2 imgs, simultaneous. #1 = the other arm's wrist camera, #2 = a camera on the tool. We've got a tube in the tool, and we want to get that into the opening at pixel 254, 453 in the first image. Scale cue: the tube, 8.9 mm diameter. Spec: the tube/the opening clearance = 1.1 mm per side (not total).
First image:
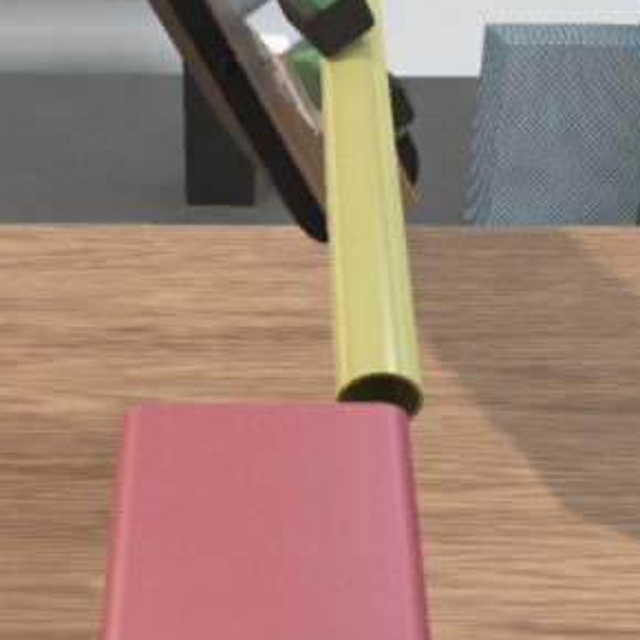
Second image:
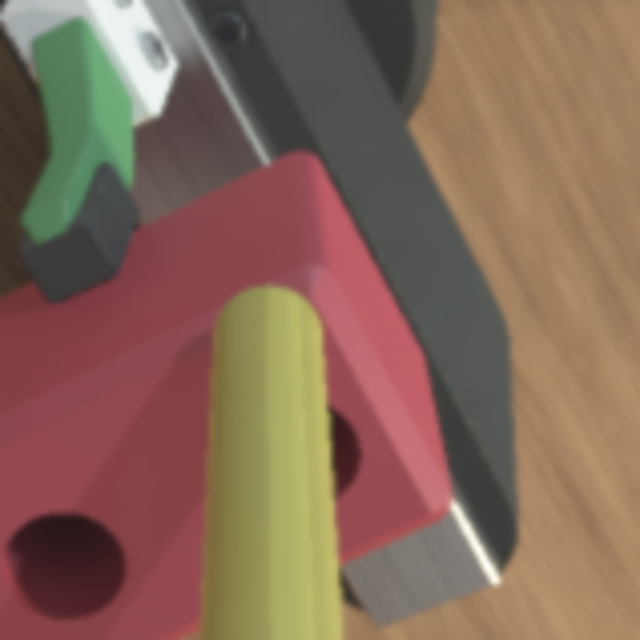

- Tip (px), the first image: (379, 402)
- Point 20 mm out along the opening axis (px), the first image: (255, 316)
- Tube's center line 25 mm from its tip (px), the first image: (367, 242)
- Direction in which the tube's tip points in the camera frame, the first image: [-0.01, 0.79, -0.61]
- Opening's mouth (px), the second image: (297, 456)
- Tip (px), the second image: (267, 336)
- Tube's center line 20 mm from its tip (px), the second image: (268, 447)
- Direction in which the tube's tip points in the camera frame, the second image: [0.00, -0.42, 0.91]
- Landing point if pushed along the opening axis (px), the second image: (266, 318)
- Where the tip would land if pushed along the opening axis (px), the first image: (381, 430)
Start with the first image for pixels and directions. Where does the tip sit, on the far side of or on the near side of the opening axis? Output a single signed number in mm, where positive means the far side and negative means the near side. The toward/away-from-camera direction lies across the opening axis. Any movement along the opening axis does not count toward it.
-2.9
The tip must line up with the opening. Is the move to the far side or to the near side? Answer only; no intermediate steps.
Far side
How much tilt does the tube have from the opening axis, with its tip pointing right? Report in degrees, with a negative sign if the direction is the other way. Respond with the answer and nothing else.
0
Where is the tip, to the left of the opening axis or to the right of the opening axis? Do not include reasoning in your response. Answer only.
Right
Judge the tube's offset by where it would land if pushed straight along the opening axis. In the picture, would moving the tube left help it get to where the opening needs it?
Yes
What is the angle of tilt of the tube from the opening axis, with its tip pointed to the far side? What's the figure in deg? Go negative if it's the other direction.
-1
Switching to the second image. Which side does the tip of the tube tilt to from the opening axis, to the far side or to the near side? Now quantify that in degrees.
0°
